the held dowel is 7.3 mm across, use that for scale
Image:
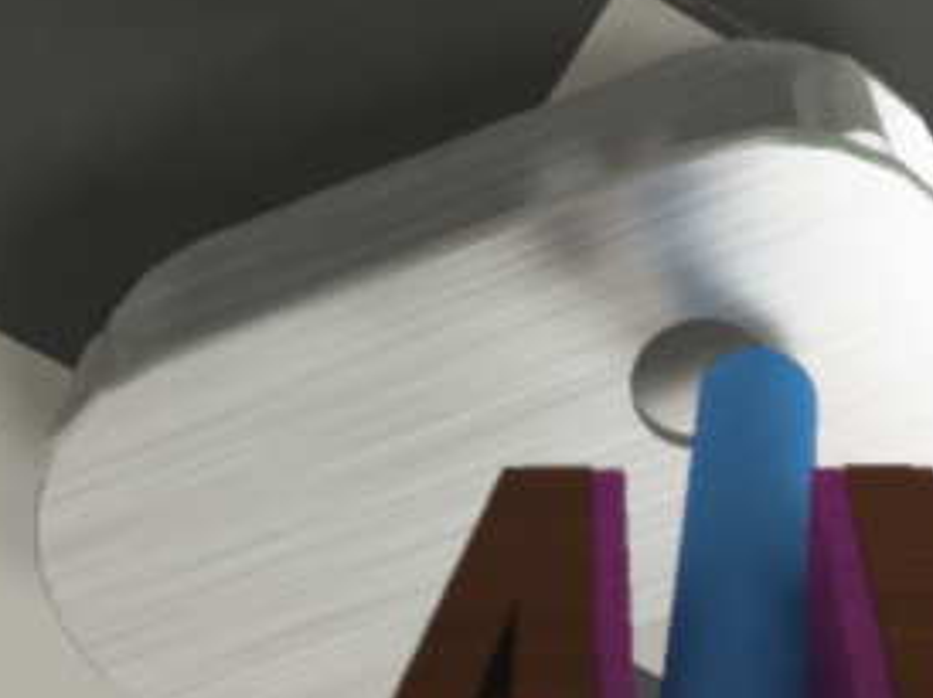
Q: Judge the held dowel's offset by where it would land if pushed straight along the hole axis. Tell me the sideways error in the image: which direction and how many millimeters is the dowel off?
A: Right, 3 mm
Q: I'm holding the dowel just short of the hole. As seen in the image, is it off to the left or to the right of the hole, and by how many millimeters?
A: To the right, 3 mm
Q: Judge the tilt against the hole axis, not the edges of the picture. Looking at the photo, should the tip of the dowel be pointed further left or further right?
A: It should be pointed further left.
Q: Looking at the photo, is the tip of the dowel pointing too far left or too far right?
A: It's pointing too far right.
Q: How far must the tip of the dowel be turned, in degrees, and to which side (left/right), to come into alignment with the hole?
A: 5.8 degrees, left
